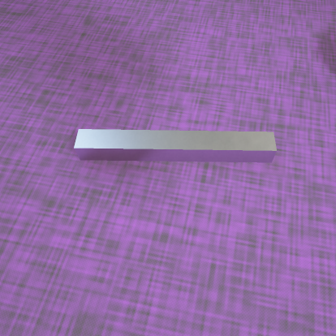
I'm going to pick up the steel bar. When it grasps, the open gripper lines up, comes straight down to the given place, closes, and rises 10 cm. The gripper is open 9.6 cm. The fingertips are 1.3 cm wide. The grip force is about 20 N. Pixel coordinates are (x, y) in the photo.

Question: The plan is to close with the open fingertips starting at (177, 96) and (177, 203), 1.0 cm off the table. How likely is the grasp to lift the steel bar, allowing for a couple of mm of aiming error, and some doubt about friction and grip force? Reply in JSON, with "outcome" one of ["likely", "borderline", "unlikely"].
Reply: {"outcome": "likely"}
